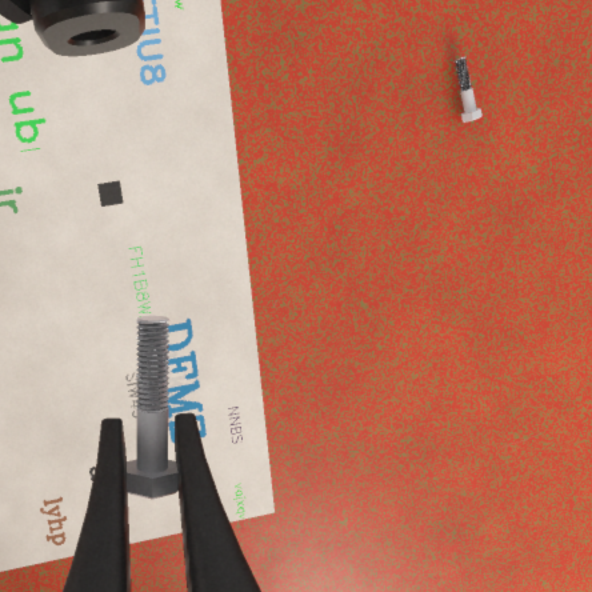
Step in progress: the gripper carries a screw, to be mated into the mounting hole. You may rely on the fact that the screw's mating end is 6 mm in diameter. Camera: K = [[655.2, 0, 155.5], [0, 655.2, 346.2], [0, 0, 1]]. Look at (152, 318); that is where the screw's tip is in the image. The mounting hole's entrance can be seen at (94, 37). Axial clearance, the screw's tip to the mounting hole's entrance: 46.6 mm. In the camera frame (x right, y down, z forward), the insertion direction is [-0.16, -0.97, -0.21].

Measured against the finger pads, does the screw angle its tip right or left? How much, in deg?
Right, 4°
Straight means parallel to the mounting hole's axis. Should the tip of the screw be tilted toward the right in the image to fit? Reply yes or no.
no
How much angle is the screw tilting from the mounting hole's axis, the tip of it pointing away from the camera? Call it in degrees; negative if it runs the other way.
0
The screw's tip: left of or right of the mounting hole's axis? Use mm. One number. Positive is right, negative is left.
2
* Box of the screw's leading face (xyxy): [136, 315, 169, 320]
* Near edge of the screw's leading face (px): (153, 320)
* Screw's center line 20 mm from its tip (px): (152, 426)
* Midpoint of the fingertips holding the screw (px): (149, 433)
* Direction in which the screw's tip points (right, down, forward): [0.01, -0.98, -0.20]
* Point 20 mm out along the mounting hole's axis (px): (115, 165)
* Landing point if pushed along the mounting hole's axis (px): (105, 36)
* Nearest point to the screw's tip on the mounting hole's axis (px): (142, 319)
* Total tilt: 10°
